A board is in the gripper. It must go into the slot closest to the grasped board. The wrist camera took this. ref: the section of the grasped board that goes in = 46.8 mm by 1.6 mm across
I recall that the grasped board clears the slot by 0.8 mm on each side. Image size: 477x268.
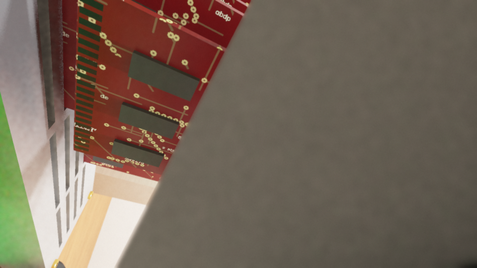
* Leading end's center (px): [76, 87]
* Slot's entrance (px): [46, 51]
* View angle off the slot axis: 67 degrees
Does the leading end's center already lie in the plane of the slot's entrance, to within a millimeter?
No
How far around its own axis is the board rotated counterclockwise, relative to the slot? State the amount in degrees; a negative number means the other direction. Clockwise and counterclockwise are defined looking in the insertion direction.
0
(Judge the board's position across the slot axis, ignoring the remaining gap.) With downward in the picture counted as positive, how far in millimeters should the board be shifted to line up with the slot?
-4.9 mm
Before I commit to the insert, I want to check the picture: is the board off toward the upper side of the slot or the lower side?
It's off toward the lower side in the picture.
